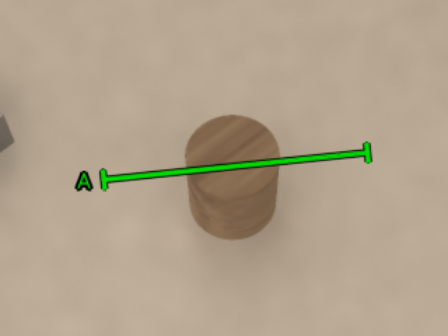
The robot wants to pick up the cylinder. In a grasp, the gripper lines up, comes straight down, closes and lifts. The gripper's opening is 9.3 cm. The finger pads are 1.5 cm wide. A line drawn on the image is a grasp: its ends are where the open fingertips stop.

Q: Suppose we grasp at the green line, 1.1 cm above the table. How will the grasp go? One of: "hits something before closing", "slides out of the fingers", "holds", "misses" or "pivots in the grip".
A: holds
